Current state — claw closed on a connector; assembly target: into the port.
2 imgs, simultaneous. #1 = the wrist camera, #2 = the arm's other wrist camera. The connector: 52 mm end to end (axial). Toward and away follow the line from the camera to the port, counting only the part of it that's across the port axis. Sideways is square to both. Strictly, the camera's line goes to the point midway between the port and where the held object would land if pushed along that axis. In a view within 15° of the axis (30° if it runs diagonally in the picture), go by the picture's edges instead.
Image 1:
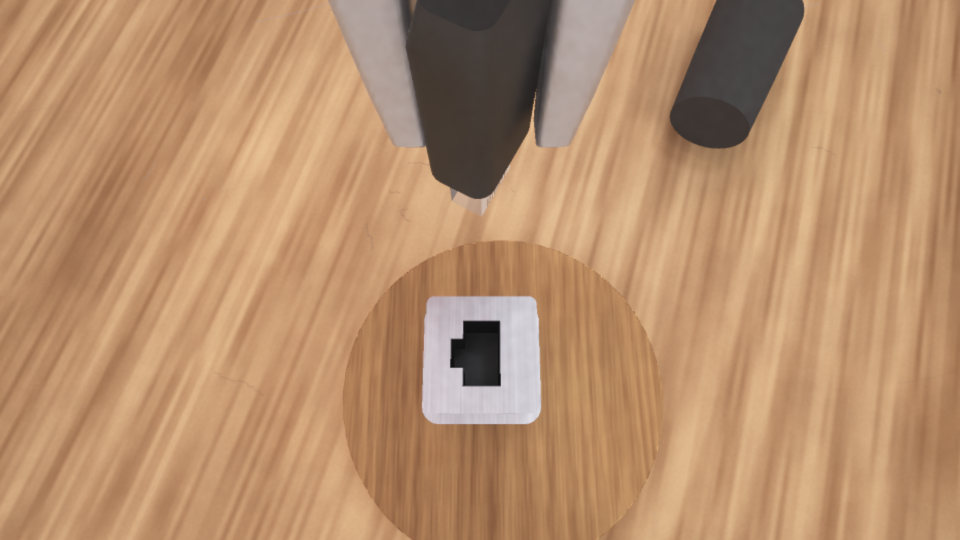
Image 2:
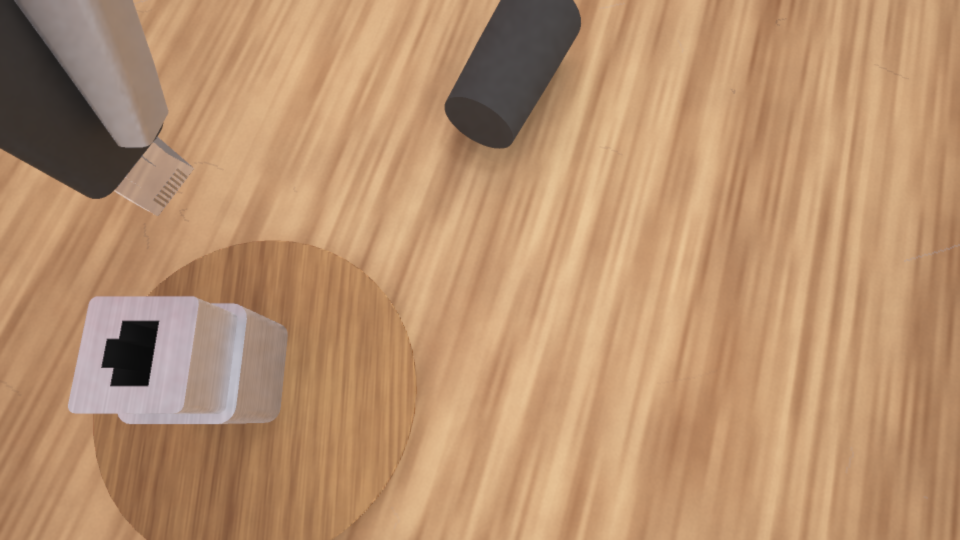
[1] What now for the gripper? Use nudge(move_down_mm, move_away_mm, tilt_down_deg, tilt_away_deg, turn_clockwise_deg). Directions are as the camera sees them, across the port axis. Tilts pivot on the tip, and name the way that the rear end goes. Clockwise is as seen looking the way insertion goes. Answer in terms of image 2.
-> nudge(29.9, -13.3, 0, 0, -28)
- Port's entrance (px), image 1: [481, 353]
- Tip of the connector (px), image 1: [480, 185]
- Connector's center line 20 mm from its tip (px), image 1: [480, 132]
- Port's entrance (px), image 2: [135, 353]
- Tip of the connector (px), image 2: [163, 185]
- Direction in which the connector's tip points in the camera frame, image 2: [0.00, 0.27, 0.96]
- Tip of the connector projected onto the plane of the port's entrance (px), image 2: [164, 185]
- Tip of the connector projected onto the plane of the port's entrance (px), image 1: [480, 185]
